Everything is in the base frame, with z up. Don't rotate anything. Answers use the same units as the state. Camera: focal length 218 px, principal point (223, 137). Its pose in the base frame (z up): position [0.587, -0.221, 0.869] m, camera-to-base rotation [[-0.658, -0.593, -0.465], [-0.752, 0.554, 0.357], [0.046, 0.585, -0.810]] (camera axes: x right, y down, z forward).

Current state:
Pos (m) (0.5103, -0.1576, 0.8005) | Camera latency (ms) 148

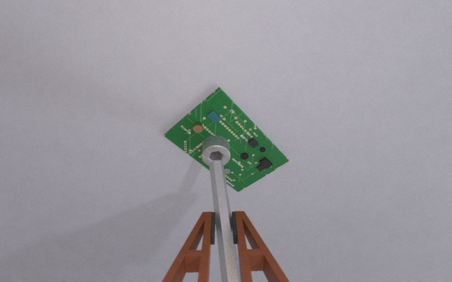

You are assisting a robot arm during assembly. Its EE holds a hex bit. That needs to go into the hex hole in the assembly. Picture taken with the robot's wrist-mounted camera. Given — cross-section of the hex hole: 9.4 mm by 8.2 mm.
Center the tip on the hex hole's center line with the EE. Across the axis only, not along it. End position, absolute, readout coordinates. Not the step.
(0.5077, -0.1554, 0.8005)
